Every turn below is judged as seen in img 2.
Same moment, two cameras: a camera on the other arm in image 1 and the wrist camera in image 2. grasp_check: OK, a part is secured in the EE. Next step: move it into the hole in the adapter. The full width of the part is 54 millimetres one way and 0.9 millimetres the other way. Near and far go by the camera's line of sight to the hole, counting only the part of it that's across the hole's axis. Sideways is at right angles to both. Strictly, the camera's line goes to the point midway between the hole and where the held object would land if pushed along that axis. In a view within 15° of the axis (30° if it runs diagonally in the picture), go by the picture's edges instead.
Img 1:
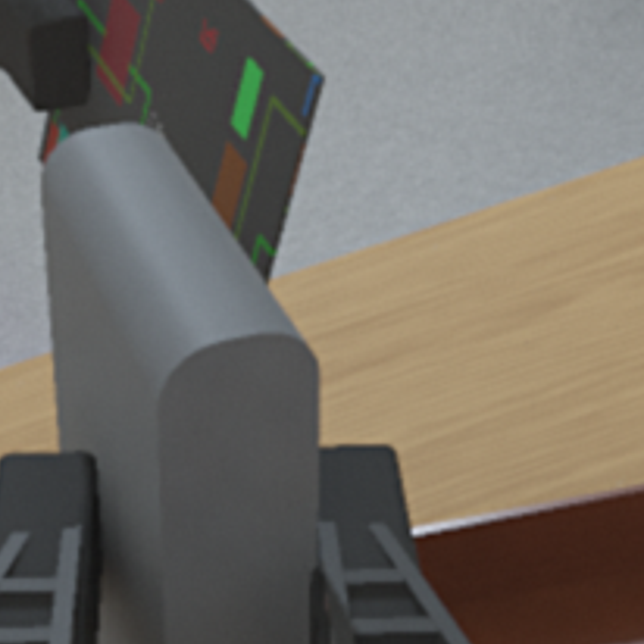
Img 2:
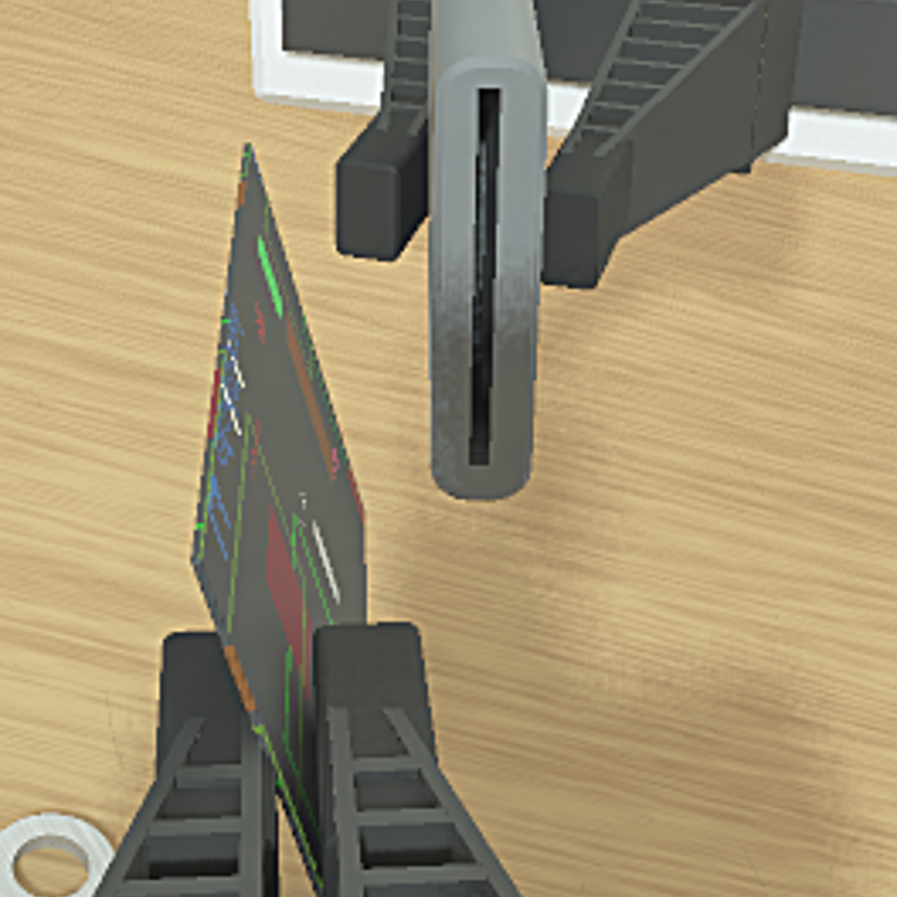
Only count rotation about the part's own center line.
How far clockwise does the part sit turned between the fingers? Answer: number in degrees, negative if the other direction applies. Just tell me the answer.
-13.8
